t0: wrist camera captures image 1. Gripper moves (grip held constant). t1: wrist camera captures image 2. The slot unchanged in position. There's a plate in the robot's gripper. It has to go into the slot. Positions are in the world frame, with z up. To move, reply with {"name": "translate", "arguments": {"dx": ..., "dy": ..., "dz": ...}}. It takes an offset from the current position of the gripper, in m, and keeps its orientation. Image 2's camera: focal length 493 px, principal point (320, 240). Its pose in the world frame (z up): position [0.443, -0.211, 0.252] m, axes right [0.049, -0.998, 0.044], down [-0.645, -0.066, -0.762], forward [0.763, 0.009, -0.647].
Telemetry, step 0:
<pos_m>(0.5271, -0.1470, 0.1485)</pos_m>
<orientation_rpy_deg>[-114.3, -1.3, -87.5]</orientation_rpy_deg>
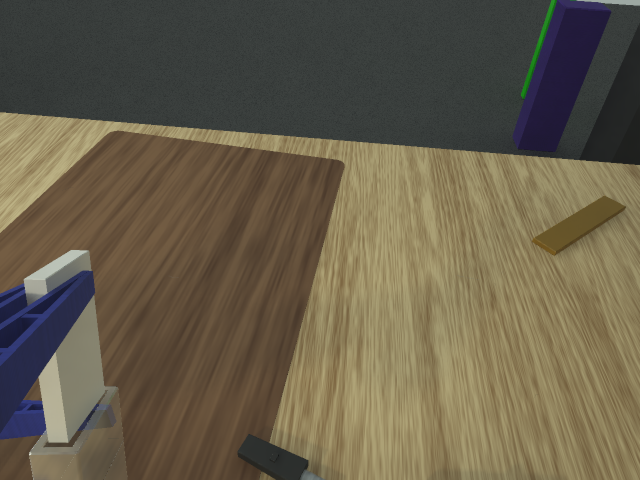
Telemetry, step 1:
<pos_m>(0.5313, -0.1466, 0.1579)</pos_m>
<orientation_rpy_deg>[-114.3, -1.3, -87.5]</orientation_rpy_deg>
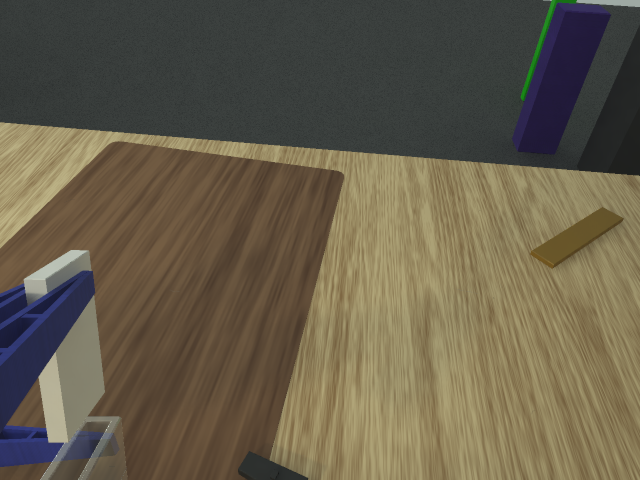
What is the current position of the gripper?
(0.5313, -0.1466, 0.1579)
